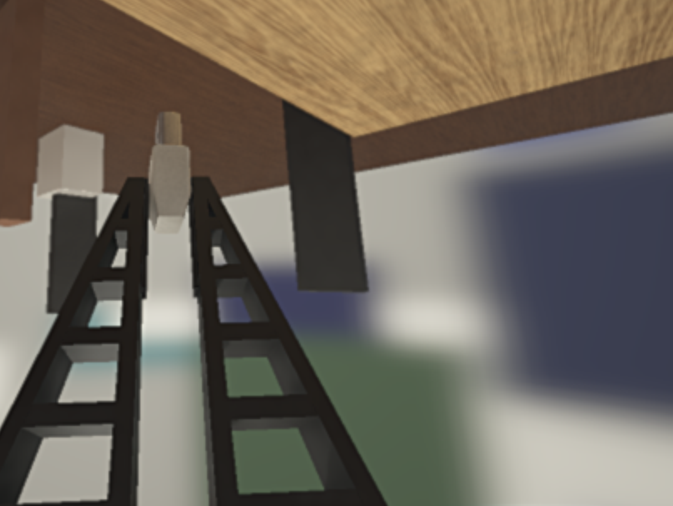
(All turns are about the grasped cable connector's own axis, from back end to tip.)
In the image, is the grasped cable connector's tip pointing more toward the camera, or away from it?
Away
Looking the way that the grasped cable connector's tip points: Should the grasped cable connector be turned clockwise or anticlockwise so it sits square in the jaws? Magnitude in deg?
Anticlockwise, 7 deg
